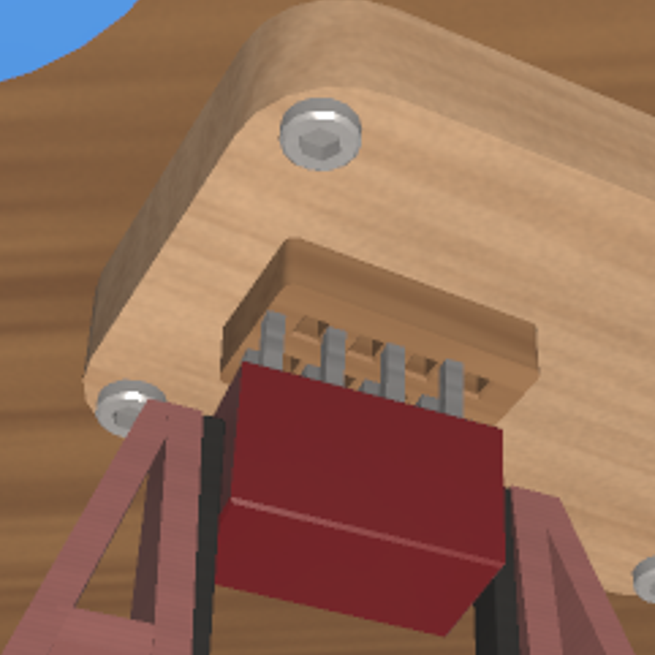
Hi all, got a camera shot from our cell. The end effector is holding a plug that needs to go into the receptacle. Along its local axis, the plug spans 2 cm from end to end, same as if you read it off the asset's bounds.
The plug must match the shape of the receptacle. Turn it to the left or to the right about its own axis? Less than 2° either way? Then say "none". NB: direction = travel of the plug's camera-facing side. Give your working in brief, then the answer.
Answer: Across its leading end, its midline runs from [254, 334] to [447, 386]
Matched to the receptacle, that would run from [258, 328] to [442, 392]
So it's rolled about 6° to the left
=> right
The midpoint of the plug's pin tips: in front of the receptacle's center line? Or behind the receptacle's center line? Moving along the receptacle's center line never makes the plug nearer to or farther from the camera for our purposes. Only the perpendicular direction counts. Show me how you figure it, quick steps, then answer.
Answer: Leading end at [352, 361], receptacle at [379, 376]
Gap along the axis ≈ 2.6 mm
Pushed straight in, it lands at [352, 337]
Its miss has a component of 38.9 px toward the viewer
Scale that way ≈ 7.89 px/mm
Offset = 38.9 / 7.89 = 4.9 mm
=> in front
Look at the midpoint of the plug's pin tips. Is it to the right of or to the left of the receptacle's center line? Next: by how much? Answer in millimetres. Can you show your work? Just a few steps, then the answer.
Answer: Leading end at [352, 361], receptacle at [379, 376]
Gap along the axis ≈ 2.6 mm
Pushed straight in, it lands at [352, 337]
Its miss has a component of 27.2 px to the left
Scale that way ≈ 12.05 px/mm
Offset = 27.2 / 12.05 = 2.3 mm
=> 2.3 mm left
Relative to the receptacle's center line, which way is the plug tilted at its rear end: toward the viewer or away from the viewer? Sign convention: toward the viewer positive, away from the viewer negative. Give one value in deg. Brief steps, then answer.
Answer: If it were straight, the plug would be seen about 49° from end-on
It's seen about 51° from end-on
Its rear end leans 51 - 49 = 2° away from the viewer, so its leading end points toward the viewer
=> -2
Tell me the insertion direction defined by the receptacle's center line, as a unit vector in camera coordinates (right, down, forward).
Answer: [-0.01, -0.73, 0.69]
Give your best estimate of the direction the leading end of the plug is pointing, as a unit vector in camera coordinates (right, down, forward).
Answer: [0.02, -0.74, 0.67]
